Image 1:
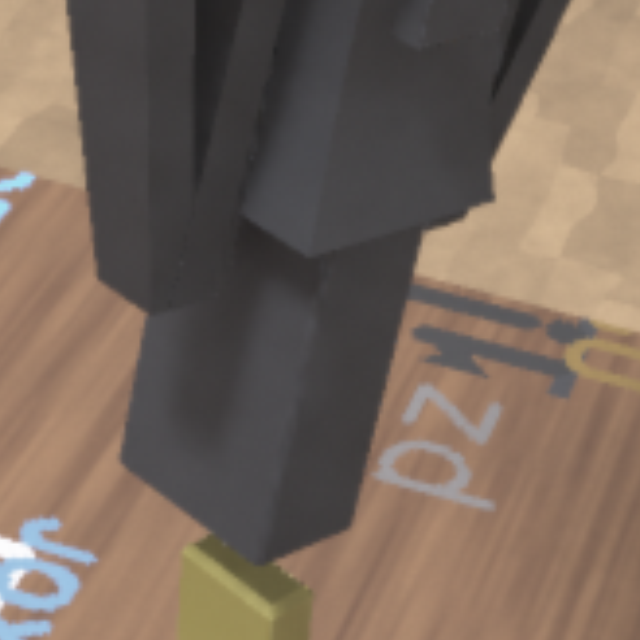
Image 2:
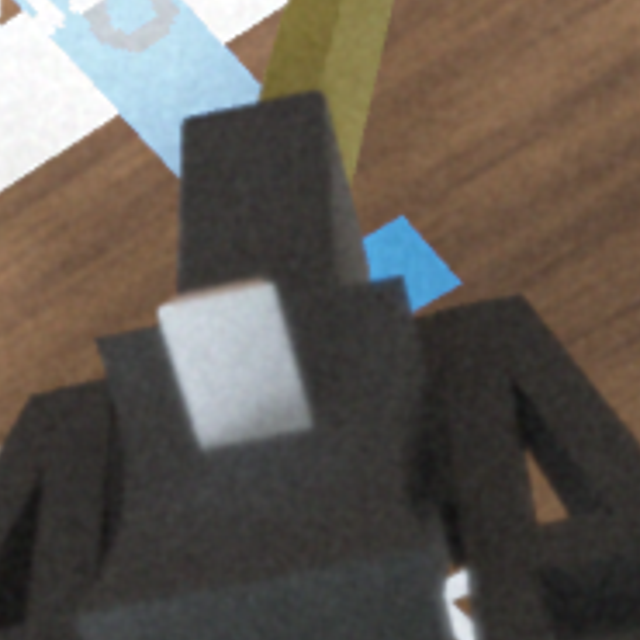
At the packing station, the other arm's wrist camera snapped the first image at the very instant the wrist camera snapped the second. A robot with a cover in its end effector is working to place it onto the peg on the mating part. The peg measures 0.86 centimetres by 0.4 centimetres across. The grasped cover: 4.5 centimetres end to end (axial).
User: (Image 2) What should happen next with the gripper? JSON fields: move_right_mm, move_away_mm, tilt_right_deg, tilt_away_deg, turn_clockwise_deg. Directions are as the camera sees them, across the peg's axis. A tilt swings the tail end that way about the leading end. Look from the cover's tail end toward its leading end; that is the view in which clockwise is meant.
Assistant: {"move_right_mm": 0.8, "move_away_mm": 1.4, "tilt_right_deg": -9, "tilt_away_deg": 4, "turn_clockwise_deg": 0}
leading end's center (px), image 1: (233, 496)
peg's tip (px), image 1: (247, 565)
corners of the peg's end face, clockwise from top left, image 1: (187, 544), (225, 522), (309, 586), (271, 609)
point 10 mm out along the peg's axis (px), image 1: (257, 444)
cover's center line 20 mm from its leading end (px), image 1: (293, 219)
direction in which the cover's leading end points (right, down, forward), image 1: [-0.20, 0.86, 0.48]
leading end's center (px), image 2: (277, 195)
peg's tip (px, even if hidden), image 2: (296, 173)
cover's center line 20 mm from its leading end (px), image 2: (283, 393)
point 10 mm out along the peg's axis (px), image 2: (272, 266)
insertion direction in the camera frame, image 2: [0.11, -0.60, 0.79]
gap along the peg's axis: 4.8 mm
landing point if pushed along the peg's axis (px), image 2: (289, 151)
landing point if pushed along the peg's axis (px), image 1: (229, 553)

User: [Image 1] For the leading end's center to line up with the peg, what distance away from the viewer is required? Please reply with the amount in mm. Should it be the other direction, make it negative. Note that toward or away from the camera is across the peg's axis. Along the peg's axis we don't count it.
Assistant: -1.0
